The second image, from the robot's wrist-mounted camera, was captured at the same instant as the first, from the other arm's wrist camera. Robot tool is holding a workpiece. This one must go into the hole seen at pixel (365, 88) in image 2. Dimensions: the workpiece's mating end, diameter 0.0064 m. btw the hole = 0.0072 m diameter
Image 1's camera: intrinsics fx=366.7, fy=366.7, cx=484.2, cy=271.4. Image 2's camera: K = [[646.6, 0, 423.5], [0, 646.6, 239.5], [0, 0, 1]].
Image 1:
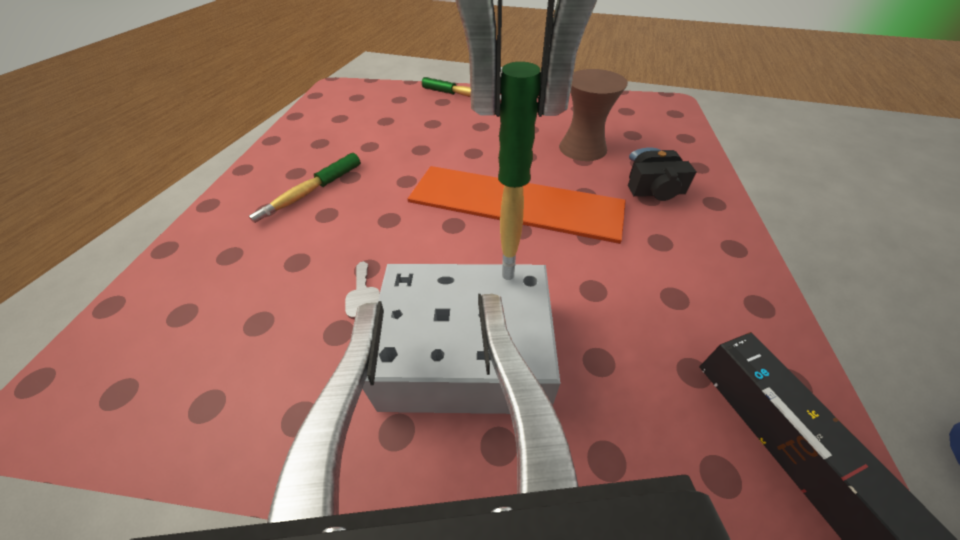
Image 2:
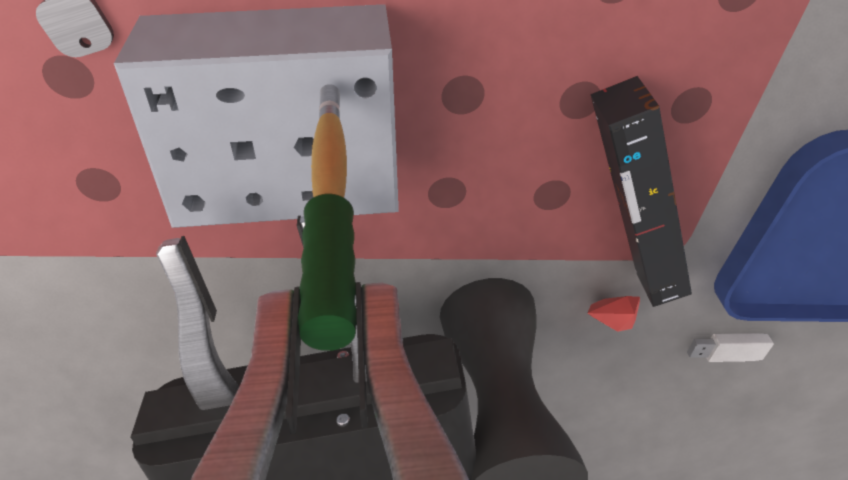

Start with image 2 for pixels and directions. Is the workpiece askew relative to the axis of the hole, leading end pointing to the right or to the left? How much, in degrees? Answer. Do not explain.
Left, 0.1 degrees

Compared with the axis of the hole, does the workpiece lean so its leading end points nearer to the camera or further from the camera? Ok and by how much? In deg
Nearer, 1.1 degrees

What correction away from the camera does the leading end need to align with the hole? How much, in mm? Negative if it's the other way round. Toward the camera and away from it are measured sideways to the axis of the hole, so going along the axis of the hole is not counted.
0.2

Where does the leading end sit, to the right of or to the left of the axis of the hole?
Left

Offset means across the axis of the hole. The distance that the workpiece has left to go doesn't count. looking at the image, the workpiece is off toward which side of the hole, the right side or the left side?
the left side
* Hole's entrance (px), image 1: (530, 280)
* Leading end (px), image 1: (508, 275)
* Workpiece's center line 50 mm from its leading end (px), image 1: (513, 195)
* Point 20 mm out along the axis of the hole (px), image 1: (533, 253)
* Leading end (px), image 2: (329, 92)
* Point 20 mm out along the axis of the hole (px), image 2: (367, 120)
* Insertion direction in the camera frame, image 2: [-0.10, -0.67, 0.74]
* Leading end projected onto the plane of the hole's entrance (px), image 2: (329, 87)
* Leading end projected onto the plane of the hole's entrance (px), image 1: (507, 279)

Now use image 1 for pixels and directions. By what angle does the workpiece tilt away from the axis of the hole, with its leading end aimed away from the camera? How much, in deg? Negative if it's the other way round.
1.1

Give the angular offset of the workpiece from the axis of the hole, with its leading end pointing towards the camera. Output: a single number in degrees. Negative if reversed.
-1.1

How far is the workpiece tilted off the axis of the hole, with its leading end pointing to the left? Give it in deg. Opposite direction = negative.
0.1
